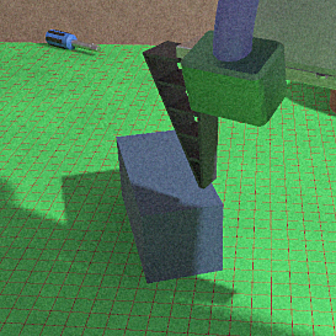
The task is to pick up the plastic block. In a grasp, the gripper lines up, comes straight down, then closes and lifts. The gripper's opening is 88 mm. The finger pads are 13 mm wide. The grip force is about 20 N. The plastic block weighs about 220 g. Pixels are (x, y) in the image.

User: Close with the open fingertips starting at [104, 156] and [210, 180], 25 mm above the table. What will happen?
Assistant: It slips out as the fingers close.
